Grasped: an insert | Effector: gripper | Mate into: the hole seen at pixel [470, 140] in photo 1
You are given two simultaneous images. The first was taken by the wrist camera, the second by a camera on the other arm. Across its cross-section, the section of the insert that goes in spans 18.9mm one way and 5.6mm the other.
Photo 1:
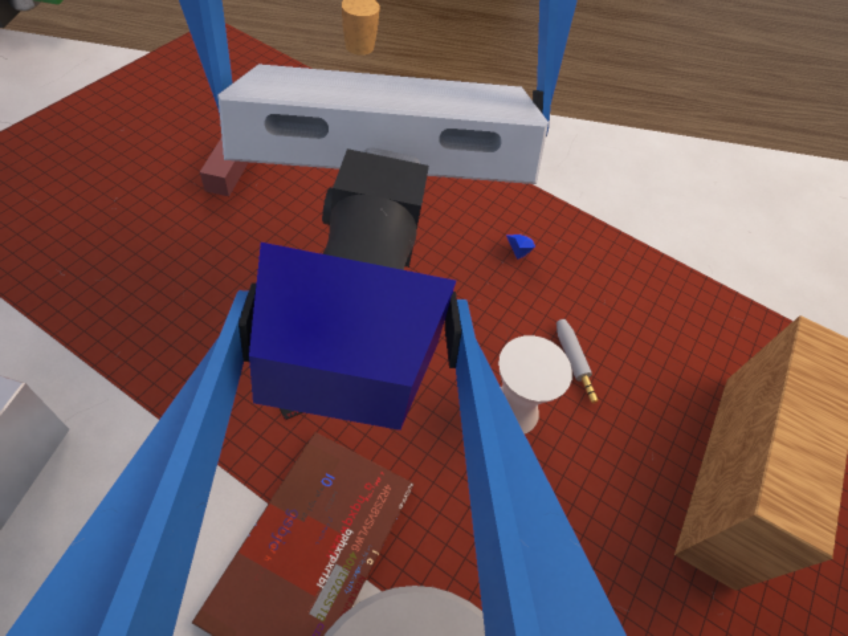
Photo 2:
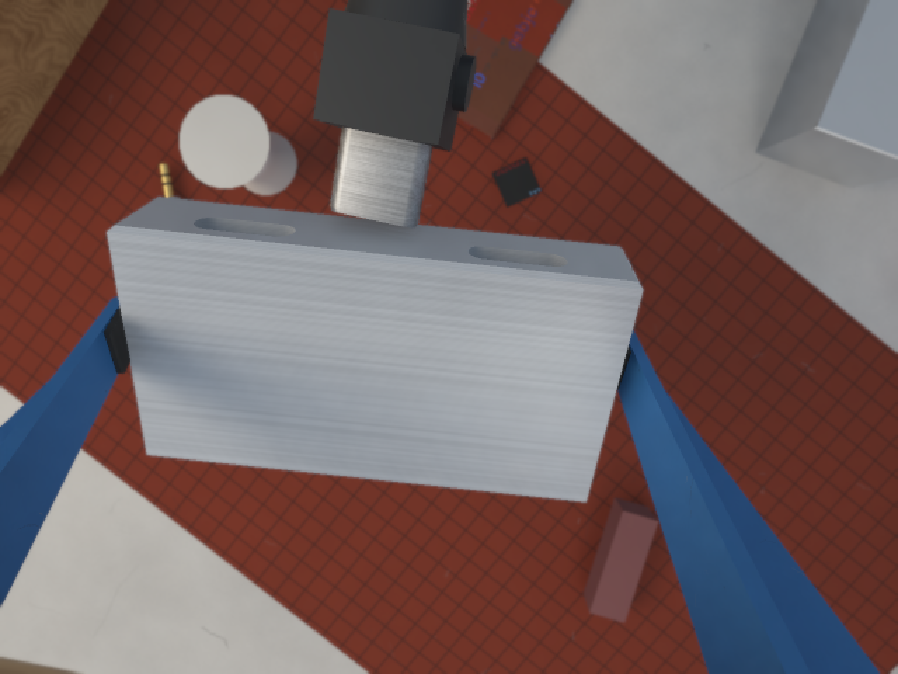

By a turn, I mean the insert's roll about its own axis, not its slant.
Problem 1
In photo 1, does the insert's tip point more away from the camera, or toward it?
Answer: Away
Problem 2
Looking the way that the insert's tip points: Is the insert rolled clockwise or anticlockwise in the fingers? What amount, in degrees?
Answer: Clockwise, 4°
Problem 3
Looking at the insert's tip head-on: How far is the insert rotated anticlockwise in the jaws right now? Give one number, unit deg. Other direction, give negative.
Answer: 4
